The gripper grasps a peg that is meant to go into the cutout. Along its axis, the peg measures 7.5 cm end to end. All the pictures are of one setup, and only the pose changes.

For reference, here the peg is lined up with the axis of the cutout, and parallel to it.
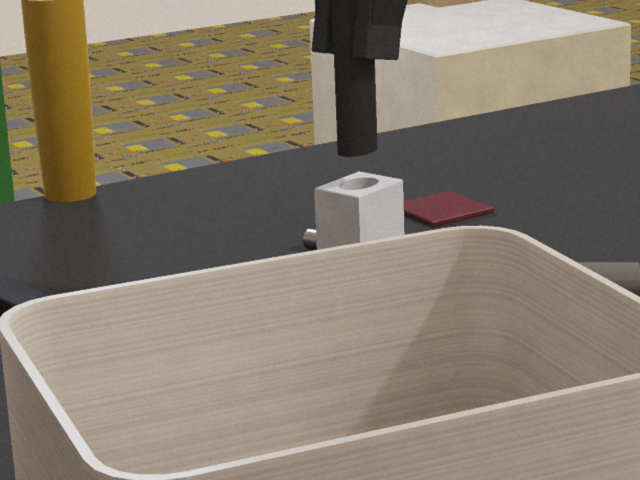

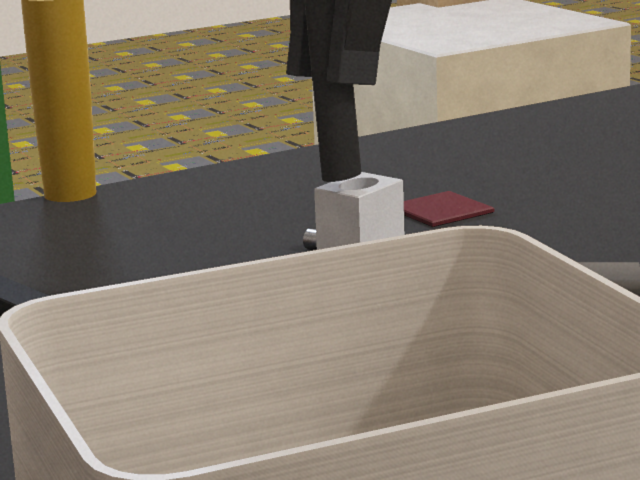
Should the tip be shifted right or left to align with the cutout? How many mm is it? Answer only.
right, 6 mm

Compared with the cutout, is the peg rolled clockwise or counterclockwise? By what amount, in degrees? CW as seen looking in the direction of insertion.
counterclockwise, 3°

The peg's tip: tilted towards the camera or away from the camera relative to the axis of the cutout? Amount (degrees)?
towards, 2°

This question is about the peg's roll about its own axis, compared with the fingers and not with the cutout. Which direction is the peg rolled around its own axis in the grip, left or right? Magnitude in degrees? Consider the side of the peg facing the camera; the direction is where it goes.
right, 9°
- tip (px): x=341, y=175
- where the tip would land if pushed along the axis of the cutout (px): x=342, y=189
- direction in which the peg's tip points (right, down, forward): [0.10, 0.96, 0.27]

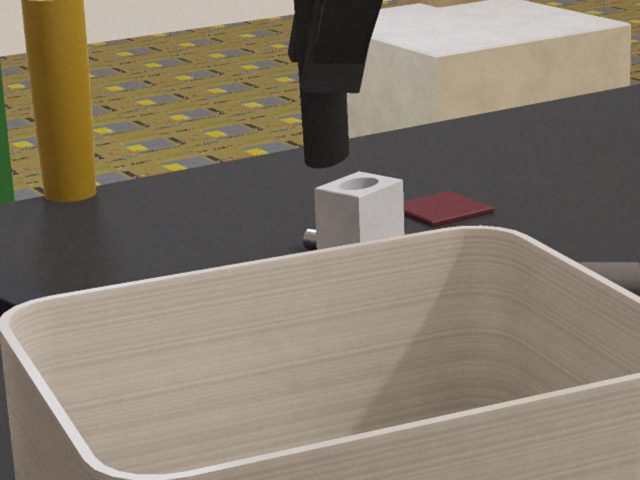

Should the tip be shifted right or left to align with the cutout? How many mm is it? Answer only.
right, 11 mm

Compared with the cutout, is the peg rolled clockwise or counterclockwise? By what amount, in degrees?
clockwise, 16°

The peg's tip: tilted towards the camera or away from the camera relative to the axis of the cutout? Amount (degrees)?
away, 21°

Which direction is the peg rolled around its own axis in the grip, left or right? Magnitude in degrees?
right, 21°
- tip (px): x=327, y=156
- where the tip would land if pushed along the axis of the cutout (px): x=328, y=194
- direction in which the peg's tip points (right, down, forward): [0.05, 0.78, 0.63]

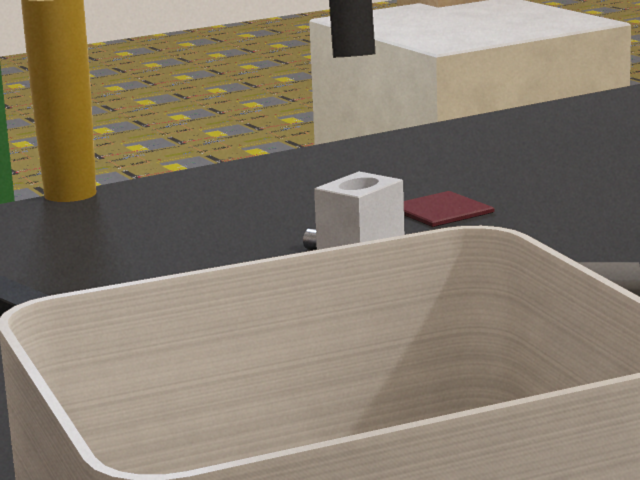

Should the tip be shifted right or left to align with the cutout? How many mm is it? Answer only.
0 mm

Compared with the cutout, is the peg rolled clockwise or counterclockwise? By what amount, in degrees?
clockwise, 7°

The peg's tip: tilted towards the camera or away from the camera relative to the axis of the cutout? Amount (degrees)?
towards, 10°
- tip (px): x=354, y=55
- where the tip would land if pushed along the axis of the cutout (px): x=358, y=183
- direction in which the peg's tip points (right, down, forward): [0.07, 0.99, 0.14]

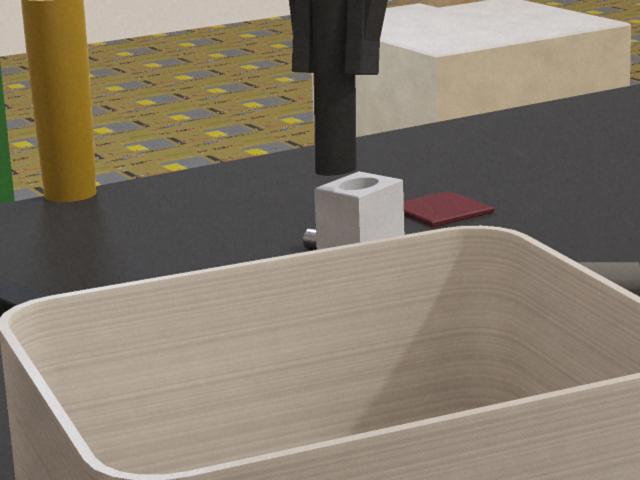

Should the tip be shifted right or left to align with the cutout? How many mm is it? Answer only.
right, 8 mm

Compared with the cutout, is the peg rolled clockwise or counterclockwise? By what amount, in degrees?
clockwise, 1°

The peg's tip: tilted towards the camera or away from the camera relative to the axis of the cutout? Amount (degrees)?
towards, 2°

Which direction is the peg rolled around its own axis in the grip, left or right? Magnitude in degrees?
left, 21°
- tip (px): x=335, y=170
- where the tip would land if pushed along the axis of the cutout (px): x=336, y=193
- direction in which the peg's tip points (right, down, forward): [0.02, 0.96, 0.29]

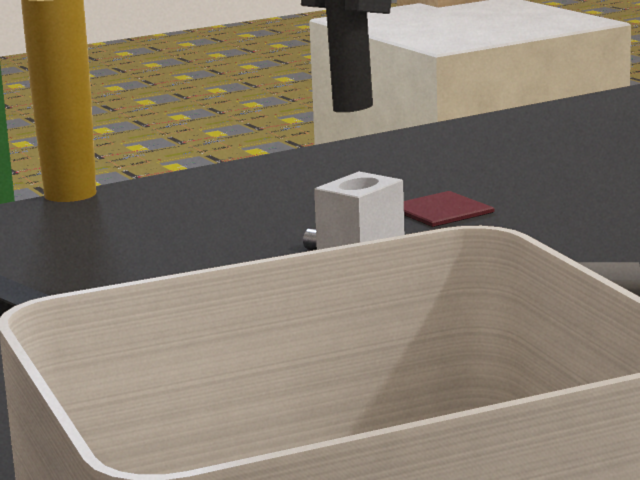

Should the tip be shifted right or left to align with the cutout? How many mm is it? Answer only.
right, 1 mm

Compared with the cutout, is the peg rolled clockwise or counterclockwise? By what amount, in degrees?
counterclockwise, 2°

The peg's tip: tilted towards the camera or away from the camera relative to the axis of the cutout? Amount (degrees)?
towards, 2°
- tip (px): x=353, y=107
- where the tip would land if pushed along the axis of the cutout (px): x=355, y=184
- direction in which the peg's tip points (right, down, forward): [0.07, 0.96, 0.29]

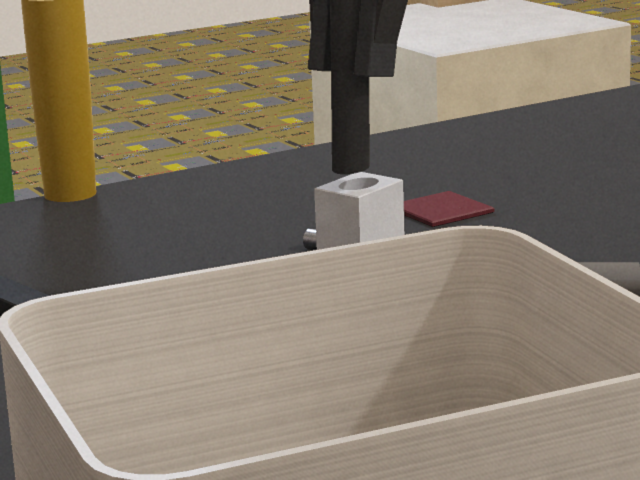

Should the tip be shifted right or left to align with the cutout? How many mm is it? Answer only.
right, 3 mm

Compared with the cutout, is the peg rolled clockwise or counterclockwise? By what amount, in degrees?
counterclockwise, 10°

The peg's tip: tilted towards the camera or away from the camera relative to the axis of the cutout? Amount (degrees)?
away, 1°

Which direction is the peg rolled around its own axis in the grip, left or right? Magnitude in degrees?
0°
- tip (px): x=350, y=167
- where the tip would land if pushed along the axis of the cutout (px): x=351, y=186
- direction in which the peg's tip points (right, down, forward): [0.01, 0.94, 0.34]

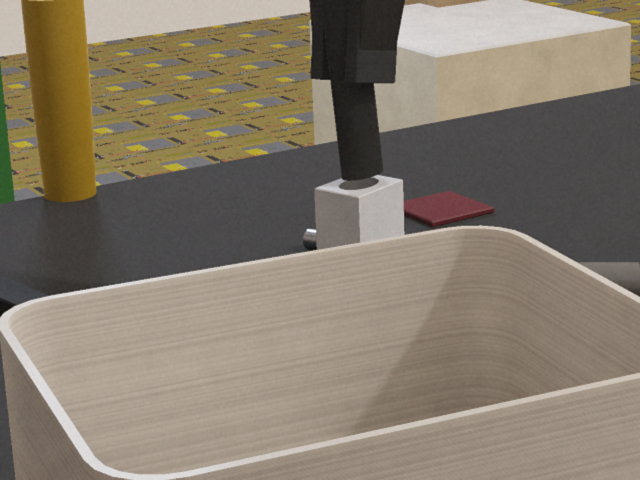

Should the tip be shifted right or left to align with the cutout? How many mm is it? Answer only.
left, 2 mm

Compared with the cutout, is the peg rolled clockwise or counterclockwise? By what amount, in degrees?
clockwise, 9°

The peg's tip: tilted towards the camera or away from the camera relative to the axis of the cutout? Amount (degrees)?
towards, 1°

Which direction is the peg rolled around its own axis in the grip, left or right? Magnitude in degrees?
0°
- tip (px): x=362, y=174
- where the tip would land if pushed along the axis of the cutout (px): x=362, y=180
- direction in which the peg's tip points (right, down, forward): [0.12, 0.95, 0.29]
